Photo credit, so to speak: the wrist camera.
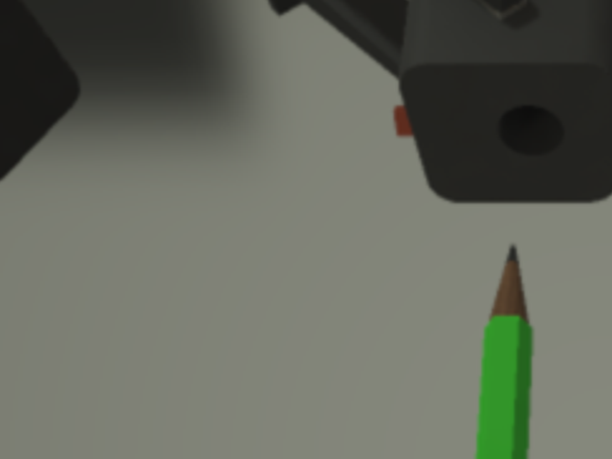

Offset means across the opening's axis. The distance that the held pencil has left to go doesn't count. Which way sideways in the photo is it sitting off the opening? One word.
left
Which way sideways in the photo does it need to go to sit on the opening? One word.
right
